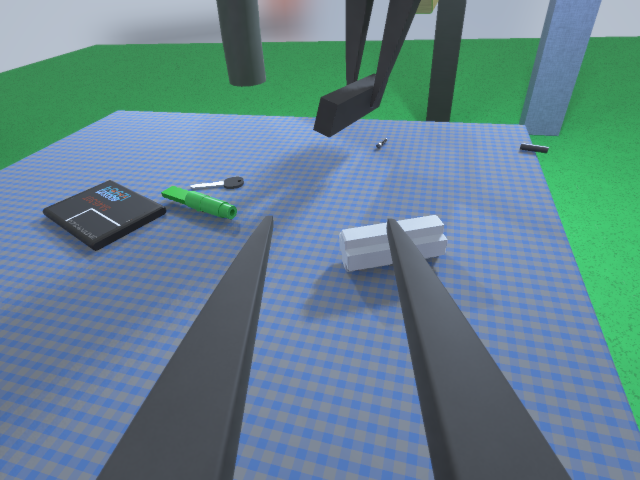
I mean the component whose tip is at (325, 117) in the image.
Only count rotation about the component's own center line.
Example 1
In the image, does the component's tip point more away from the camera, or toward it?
Toward
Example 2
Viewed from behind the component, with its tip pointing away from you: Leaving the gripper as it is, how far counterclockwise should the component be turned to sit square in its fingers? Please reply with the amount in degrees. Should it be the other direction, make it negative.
-16.3
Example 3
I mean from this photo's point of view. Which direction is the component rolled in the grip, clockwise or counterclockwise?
Clockwise
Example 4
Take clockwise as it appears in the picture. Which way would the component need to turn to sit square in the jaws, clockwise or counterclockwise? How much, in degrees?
Counterclockwise, 16.3°
